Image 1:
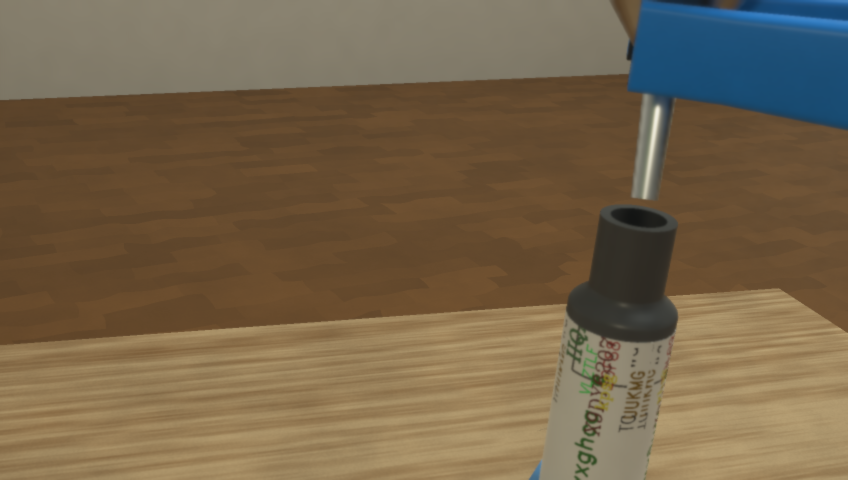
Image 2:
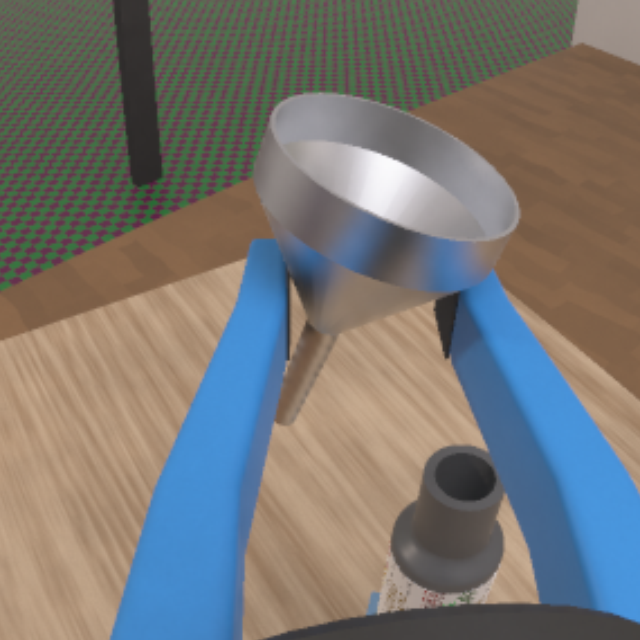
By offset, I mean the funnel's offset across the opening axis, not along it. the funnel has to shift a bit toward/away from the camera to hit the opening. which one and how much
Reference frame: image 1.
away, 42.8 mm
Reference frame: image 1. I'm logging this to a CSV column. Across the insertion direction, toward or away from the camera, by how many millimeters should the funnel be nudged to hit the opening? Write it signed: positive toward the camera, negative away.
-42.8
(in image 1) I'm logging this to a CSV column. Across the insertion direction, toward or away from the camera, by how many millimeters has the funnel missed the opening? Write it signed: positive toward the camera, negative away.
42.8
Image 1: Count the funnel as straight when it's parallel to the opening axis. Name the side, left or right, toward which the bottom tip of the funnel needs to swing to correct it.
left
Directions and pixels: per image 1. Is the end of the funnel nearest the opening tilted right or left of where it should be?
right
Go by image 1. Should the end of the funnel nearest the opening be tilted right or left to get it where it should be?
left
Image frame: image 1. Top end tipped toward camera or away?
away
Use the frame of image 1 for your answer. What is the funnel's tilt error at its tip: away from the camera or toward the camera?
The tip is off by 17.7° toward the camera.
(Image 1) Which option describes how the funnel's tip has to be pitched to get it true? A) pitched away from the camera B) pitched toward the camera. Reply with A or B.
A
